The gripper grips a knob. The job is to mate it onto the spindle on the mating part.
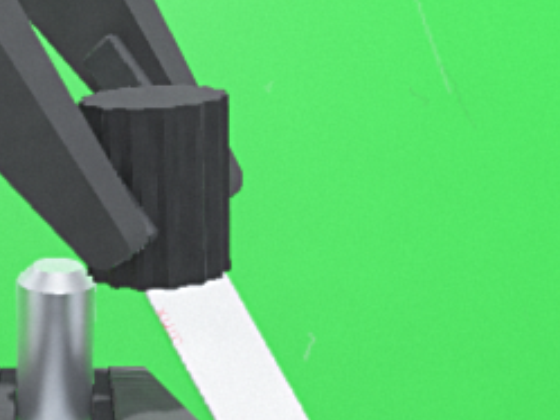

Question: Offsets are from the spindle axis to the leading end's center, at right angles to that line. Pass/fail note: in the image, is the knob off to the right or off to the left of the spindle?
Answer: Off to the right
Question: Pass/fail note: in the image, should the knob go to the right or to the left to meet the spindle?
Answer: To the left
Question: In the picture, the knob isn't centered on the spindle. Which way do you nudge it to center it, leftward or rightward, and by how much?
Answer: Leftward, 11.0 mm
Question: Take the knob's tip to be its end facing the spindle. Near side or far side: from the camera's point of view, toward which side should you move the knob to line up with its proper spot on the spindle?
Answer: Far side
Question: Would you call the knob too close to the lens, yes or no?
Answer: Yes
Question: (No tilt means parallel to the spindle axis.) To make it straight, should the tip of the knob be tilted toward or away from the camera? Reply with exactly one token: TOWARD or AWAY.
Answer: AWAY
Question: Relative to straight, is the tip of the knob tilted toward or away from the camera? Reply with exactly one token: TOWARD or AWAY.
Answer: TOWARD
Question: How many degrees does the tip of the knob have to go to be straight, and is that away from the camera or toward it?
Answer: 3°, away from the camera
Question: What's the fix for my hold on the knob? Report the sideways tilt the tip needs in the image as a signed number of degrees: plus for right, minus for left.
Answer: -5°
